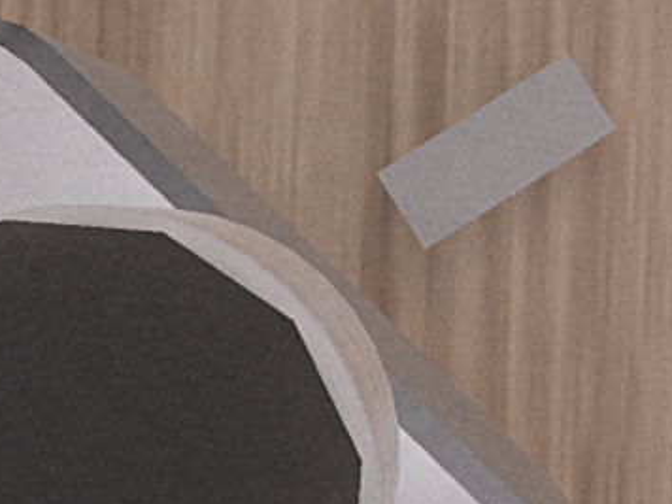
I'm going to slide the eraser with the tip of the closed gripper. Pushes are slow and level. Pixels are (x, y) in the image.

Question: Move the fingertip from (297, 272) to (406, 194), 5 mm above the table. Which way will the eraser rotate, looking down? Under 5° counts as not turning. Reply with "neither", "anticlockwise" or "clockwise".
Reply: neither
